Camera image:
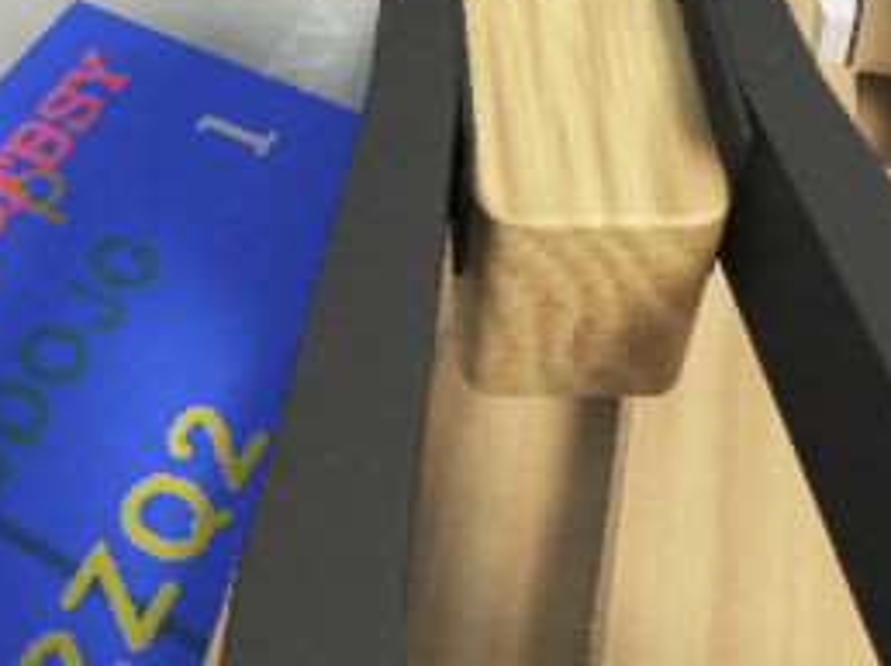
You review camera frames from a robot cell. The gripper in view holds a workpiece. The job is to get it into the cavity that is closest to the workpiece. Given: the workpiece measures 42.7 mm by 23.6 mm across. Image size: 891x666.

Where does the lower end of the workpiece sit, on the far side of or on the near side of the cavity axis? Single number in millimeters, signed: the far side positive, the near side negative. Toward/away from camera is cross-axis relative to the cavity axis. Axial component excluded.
14.9
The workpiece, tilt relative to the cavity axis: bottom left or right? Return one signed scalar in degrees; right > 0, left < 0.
-1
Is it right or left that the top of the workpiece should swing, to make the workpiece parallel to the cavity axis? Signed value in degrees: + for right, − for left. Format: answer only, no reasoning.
-1
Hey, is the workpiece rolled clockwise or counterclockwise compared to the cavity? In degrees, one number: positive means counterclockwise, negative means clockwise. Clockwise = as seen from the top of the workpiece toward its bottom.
15
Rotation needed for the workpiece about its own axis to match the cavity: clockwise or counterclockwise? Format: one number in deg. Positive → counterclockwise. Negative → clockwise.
-15
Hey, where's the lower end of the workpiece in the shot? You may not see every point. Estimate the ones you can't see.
(550, 225)
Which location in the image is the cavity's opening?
(506, 497)
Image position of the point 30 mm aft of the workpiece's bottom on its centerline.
(577, 48)
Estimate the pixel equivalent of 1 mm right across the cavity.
8.2
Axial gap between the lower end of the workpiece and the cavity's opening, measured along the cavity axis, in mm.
35.8 mm
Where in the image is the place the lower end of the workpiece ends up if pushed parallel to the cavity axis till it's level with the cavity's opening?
(529, 388)
